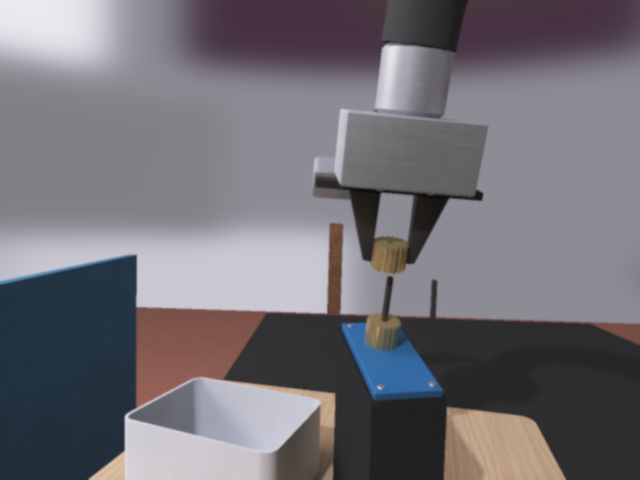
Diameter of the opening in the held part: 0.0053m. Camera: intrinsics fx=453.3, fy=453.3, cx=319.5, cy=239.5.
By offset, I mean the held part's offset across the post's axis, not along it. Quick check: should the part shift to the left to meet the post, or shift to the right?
It should shift to the right.
